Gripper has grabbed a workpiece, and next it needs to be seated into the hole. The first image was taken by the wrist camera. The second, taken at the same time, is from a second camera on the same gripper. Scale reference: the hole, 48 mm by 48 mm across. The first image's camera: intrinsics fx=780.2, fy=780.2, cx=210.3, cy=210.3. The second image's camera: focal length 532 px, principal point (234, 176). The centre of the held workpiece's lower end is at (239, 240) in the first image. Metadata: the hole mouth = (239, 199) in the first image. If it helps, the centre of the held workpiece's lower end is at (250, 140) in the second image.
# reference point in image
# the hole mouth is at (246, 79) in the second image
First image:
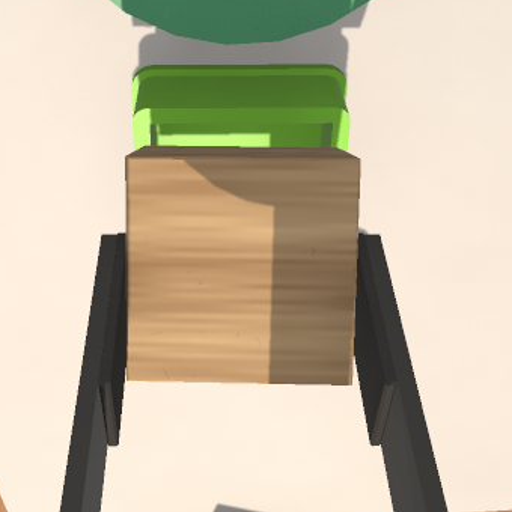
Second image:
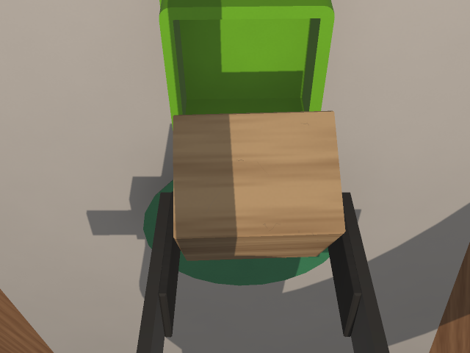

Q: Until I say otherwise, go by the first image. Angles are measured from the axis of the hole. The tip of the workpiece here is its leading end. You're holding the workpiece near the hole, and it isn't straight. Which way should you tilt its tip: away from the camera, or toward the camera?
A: toward
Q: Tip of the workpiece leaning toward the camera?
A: No
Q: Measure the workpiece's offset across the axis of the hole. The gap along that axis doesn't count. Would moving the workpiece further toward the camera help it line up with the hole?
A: No
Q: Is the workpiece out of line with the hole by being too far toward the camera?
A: Yes
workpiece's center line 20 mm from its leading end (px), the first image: (240, 257)
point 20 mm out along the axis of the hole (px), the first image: (242, 242)
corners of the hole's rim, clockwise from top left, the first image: (149, 123), (333, 123), (319, 266), (157, 267)
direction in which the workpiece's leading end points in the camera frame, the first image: [0.03, -0.14, 0.99]
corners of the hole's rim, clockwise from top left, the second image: (172, 20), (320, 18), (306, 128), (184, 129)
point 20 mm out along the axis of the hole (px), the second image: (247, 116)
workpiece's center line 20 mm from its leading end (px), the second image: (253, 198)
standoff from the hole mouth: 26.1 mm
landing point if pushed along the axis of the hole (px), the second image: (248, 90)
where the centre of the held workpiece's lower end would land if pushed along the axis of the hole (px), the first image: (237, 184)
